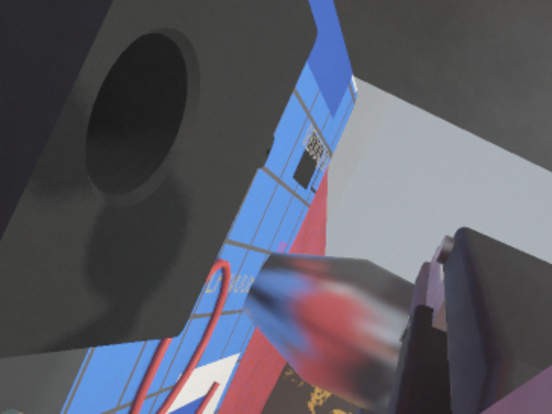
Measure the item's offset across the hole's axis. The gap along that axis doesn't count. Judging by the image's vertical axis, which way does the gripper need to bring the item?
Up
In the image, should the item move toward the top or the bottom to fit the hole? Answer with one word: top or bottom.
top
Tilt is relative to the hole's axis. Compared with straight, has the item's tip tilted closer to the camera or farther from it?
Closer to the camera.
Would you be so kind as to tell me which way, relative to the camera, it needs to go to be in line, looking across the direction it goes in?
Toward the camera
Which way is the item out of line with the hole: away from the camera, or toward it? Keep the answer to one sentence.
It is out of line away from the camera.
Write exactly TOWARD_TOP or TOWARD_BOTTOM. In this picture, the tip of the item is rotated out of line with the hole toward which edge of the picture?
TOWARD_TOP
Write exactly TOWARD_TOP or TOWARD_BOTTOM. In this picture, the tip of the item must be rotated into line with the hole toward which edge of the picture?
TOWARD_BOTTOM
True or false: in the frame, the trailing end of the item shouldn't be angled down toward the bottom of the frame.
True
